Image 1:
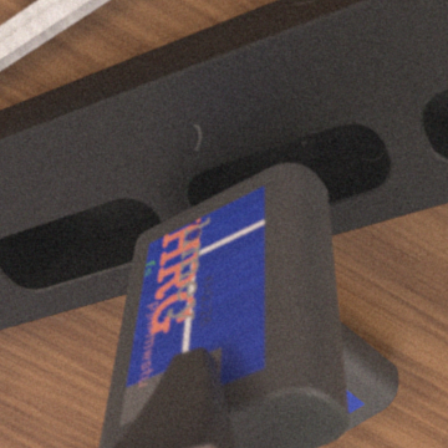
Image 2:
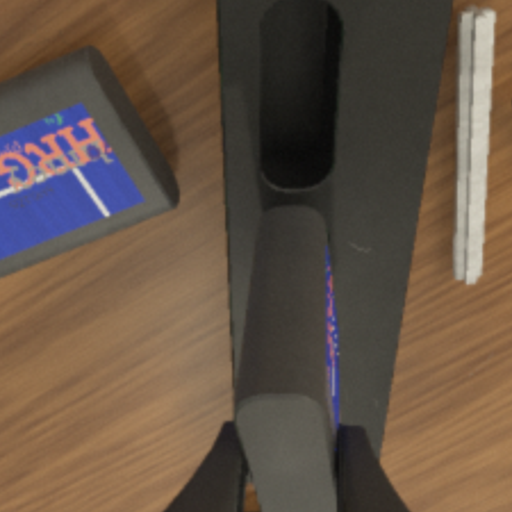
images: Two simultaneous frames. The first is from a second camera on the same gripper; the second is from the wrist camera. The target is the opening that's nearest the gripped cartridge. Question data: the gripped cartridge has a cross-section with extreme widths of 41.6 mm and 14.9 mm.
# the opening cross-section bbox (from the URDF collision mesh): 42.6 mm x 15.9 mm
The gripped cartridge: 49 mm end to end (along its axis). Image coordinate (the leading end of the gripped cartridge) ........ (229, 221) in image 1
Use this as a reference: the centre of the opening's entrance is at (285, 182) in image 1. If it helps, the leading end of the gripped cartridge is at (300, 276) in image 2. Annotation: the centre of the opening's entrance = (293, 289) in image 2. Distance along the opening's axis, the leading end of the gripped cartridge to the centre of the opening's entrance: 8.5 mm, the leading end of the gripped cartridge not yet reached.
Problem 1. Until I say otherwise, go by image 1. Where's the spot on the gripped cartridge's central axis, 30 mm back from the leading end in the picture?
(222, 345)
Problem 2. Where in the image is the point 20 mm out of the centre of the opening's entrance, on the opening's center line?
(275, 243)
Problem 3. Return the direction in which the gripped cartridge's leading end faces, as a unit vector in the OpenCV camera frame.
[0.02, -0.62, 0.79]
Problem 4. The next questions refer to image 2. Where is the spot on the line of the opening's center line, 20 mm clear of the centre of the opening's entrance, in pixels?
(304, 347)
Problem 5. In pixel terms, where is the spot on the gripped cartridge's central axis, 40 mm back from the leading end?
(293, 425)
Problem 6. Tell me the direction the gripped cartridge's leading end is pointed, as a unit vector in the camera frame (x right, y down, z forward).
[0.02, -0.62, 0.79]
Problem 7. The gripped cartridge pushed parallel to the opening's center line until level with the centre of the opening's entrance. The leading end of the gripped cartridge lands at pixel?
(295, 253)
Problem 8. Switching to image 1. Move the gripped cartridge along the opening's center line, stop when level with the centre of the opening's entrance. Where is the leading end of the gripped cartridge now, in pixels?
(235, 197)
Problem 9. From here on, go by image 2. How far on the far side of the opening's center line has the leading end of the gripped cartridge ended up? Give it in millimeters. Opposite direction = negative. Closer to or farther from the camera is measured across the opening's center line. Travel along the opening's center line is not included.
-11.1
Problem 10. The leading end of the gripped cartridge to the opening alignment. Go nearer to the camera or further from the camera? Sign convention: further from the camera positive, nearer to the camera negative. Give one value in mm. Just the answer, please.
11.1
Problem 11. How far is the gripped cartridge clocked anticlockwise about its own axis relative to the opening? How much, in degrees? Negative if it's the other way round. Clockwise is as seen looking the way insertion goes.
8.8
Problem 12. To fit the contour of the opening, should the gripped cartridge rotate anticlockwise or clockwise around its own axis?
clockwise
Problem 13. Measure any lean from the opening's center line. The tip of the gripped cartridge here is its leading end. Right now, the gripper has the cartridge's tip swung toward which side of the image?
Right
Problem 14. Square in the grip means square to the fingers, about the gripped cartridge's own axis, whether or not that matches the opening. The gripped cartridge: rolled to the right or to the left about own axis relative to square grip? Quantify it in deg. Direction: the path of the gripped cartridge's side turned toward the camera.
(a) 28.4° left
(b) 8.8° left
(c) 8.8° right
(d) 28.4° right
b
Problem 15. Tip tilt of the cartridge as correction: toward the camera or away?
As correction, the tip should be tilted 1.5° away from the camera.
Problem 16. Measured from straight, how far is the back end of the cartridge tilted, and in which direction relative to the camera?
1.5°, away from the camera
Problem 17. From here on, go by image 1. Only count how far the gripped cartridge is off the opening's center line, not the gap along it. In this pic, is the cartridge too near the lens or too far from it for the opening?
Too far
